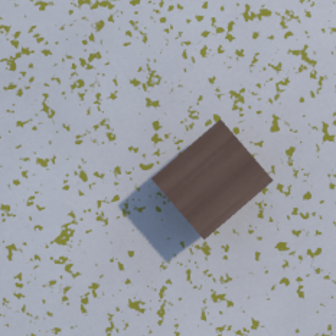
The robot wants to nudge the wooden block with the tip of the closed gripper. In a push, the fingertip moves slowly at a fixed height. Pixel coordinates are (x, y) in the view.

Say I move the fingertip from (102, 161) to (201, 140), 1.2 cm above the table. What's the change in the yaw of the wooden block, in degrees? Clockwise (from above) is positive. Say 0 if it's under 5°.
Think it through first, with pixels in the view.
In the view, it goes mostly right.
The center of mass is at (211, 179).
The push's line passes above the center of mass.
Pushing right, above the center of mass, turns it clockwise.
Answer: 26
